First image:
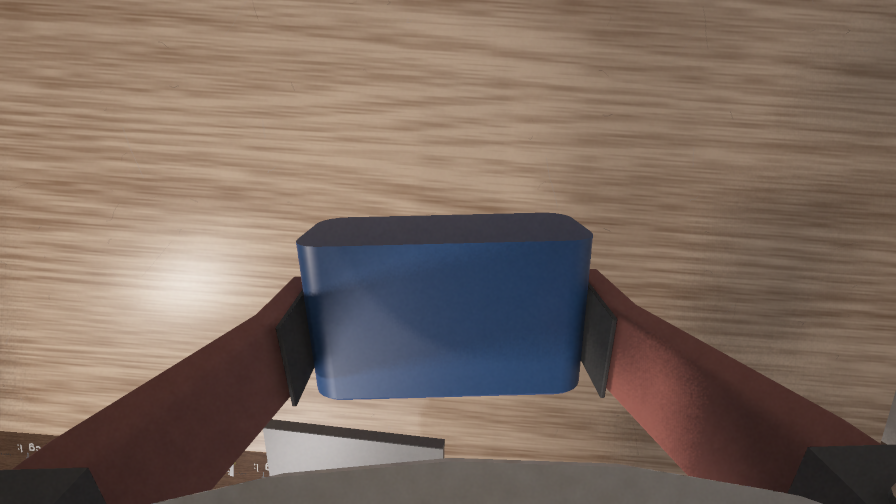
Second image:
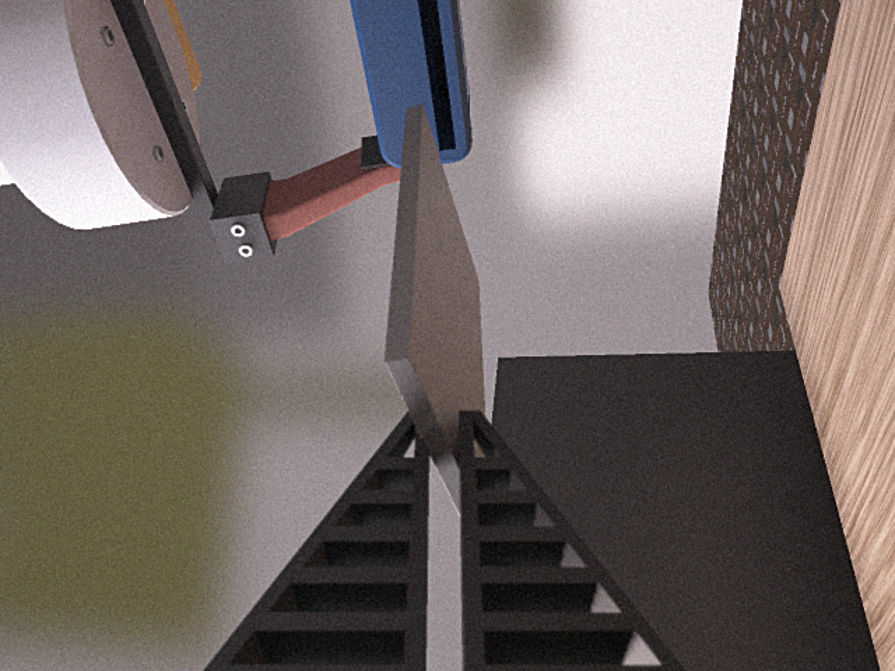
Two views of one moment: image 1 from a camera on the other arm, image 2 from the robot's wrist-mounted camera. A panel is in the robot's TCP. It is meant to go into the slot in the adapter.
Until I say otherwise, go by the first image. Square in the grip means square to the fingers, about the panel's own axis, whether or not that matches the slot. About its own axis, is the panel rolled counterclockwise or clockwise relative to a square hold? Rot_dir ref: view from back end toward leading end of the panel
Counterclockwise

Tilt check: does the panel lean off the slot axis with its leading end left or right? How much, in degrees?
Right, 2.5°

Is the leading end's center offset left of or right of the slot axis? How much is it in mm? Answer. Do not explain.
Left, 31.3 mm

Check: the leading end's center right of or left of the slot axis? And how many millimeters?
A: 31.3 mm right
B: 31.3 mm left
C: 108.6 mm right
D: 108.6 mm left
B

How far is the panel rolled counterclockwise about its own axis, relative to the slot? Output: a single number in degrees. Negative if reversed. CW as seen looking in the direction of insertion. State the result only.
8.2

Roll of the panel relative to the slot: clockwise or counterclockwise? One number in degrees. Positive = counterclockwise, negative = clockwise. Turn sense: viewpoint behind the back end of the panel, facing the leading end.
8.2
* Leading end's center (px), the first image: [352, 433]
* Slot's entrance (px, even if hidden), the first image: [450, 355]
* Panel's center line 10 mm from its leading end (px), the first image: [354, 458]
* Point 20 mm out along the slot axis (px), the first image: [451, 411]
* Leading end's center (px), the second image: [446, 202]
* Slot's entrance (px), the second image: [434, 50]
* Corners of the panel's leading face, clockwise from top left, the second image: [406, 108], [422, 103], [479, 280], [465, 283]
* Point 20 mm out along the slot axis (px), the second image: [433, 80]
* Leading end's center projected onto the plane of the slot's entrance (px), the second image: [445, 156]
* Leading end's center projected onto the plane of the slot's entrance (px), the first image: [344, 360]
